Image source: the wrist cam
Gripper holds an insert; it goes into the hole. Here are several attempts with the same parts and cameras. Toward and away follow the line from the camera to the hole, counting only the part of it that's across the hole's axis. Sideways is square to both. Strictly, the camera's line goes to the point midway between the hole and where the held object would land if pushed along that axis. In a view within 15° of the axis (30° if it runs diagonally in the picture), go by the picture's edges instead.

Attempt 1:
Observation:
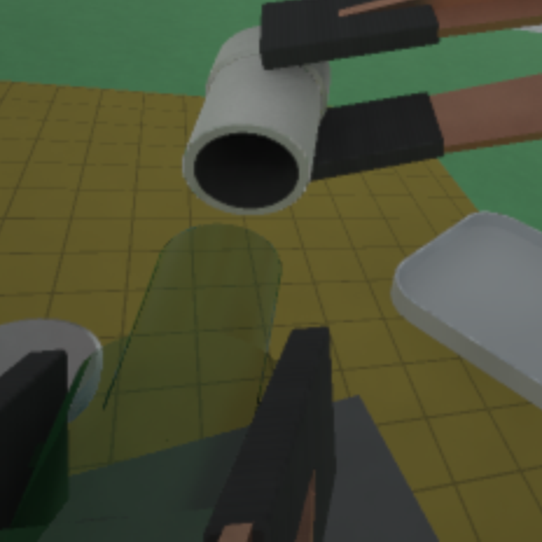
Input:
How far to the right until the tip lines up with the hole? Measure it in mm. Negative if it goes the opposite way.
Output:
0.0
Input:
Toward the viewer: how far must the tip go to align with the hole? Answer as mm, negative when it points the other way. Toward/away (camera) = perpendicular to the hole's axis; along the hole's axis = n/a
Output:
0.0
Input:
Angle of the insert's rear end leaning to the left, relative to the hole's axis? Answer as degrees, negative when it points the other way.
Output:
0
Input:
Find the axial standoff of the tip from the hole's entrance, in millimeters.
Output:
24.4

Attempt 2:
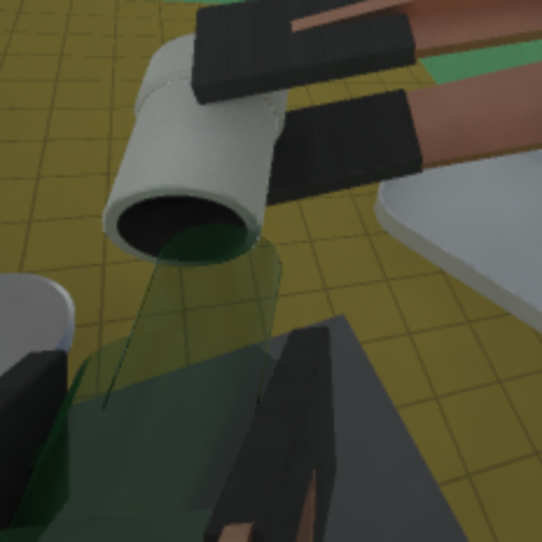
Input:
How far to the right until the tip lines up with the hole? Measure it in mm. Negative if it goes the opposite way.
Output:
-8.3
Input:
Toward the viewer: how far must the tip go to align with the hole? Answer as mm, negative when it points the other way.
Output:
5.7
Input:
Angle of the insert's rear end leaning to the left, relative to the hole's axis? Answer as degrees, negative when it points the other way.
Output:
4
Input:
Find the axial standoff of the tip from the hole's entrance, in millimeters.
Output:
2.9

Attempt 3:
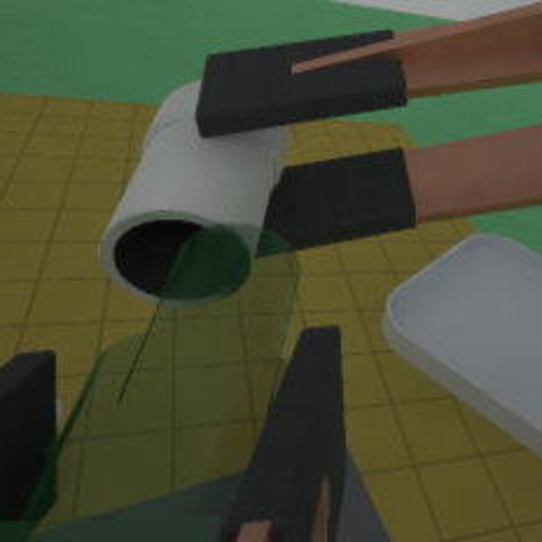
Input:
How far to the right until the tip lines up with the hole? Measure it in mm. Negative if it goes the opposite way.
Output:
-11.9
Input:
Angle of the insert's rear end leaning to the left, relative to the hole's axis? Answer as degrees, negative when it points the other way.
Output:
3
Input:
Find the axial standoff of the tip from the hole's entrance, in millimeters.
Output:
0.7
